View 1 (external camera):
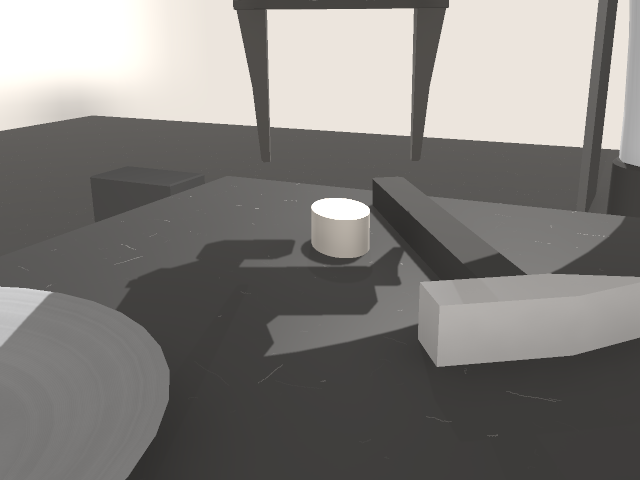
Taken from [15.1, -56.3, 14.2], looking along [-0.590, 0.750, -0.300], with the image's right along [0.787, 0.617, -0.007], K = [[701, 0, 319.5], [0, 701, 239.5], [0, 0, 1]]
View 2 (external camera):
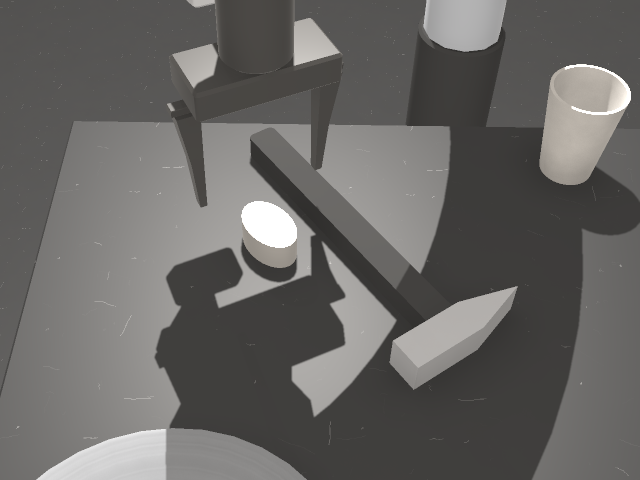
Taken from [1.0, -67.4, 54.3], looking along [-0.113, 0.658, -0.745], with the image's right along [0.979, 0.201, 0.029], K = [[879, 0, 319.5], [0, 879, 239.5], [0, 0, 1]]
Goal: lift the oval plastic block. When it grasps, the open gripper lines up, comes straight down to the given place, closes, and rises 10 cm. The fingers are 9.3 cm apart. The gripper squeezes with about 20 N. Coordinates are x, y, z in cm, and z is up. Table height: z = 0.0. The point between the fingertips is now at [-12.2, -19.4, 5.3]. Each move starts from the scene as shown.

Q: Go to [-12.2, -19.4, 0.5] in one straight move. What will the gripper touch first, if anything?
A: The hammer

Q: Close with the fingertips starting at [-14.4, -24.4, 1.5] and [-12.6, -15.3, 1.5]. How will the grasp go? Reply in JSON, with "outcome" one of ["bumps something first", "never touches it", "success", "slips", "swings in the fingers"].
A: {"outcome": "slips"}

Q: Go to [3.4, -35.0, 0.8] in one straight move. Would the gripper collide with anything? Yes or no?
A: Yes
